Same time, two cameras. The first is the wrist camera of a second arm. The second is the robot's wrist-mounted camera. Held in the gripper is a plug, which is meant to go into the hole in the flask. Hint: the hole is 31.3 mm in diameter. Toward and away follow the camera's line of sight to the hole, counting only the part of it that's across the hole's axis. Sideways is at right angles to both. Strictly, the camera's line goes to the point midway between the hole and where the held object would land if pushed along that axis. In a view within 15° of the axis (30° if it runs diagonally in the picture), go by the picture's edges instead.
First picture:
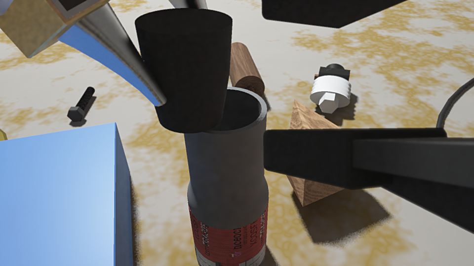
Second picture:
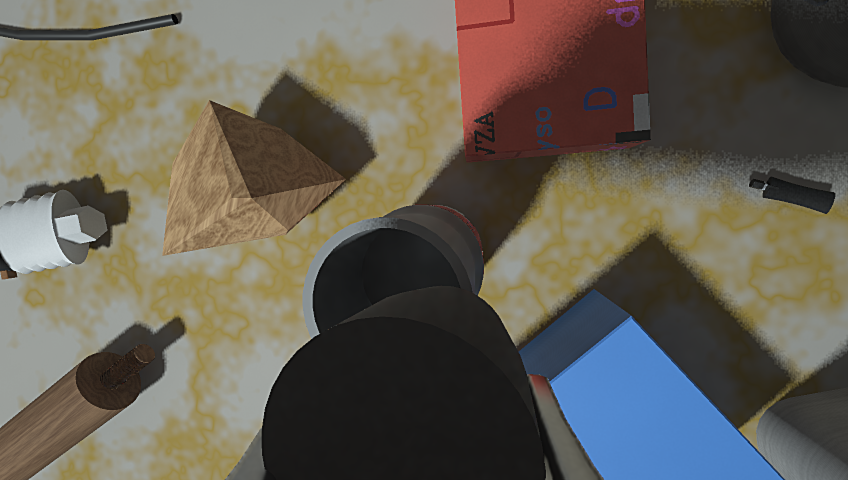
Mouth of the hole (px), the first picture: (223, 108)
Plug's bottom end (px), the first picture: (190, 116)
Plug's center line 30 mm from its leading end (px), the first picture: (185, 42)
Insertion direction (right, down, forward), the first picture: [0.02, 0.79, 0.61]
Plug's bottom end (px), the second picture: (445, 348)
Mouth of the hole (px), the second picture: (385, 304)
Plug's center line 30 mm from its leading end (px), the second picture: (409, 425)
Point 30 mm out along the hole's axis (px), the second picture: (336, 357)
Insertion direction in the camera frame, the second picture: [0.14, -0.07, 0.99]
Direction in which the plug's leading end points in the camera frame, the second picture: [0.22, -0.07, 0.97]
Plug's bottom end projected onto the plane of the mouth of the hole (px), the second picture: (445, 346)
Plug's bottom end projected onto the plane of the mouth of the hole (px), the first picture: (191, 118)

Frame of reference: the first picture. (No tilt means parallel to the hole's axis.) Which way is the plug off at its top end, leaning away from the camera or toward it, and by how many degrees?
Away from the camera, 4°

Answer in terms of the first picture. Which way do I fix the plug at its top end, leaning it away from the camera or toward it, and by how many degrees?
Toward the camera, 4°

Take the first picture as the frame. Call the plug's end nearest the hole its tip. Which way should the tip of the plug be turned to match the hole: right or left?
Right

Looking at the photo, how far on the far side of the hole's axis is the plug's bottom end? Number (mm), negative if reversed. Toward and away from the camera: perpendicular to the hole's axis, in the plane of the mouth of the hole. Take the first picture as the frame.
-5.7

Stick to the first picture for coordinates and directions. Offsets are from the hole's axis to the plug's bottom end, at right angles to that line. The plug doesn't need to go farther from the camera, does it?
Yes, it does.

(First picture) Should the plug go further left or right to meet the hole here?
right

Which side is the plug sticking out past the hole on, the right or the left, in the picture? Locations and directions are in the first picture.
left

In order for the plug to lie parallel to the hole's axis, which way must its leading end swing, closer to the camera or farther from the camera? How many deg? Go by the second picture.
Farther, 2 deg
